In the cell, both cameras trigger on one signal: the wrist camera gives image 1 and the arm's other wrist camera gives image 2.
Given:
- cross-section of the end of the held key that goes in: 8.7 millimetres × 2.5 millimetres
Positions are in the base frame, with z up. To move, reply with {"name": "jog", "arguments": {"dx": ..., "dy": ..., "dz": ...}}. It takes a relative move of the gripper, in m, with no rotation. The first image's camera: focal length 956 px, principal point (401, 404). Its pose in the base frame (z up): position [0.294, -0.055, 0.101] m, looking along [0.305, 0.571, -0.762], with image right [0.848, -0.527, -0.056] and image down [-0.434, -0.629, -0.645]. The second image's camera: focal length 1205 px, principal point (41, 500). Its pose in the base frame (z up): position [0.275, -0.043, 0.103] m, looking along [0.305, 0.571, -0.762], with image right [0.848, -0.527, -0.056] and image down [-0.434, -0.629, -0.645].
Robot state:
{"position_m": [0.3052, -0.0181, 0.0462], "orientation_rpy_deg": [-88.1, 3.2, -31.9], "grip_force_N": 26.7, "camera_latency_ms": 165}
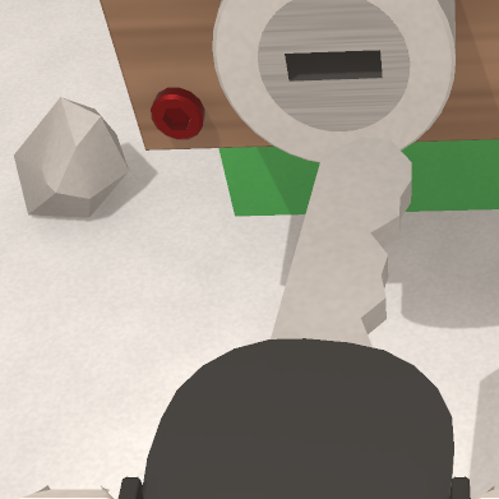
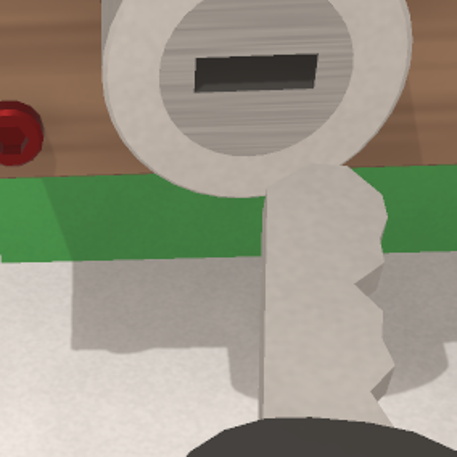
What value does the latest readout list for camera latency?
165 ms
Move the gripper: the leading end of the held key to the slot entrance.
{"name": "jog", "arguments": {"dx": 0.0021, "dy": 0.0111, "dz": 0.0024}}
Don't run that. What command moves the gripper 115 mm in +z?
{"name": "jog", "arguments": {"dx": 0.0000, "dy": 0.0000, "dz": 0.1150}}
